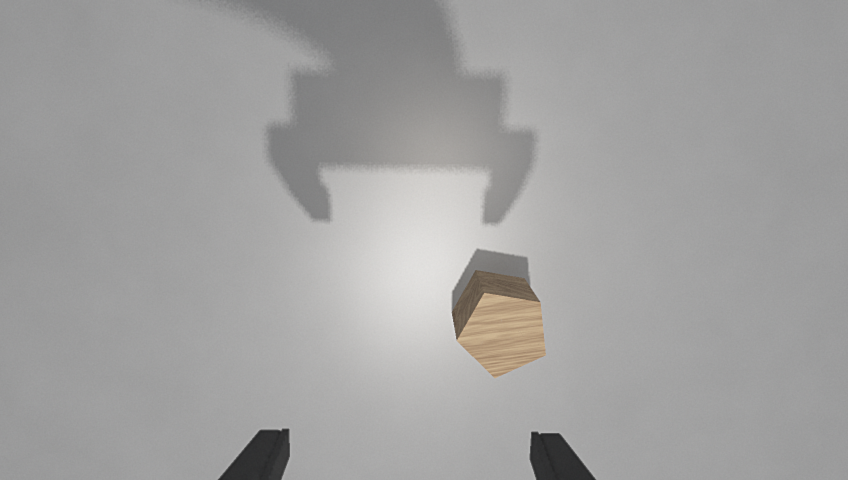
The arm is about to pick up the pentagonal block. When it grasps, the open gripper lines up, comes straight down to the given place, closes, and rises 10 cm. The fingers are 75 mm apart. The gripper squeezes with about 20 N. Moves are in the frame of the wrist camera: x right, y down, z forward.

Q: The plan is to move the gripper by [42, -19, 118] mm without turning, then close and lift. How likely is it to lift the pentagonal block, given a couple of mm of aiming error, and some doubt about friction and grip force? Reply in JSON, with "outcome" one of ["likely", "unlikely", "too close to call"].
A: {"outcome": "likely"}

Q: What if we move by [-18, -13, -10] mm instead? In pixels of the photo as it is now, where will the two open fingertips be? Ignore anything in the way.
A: [221, 409] and [476, 412]

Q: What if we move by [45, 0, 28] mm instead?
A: [432, 414] and [639, 417]

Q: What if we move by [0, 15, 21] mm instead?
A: [304, 462] and [519, 465]

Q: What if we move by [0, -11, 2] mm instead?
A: [291, 403] and [528, 406]

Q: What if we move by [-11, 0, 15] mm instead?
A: [268, 426] and [490, 429]

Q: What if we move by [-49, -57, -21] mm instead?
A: [92, 262] and [365, 267]
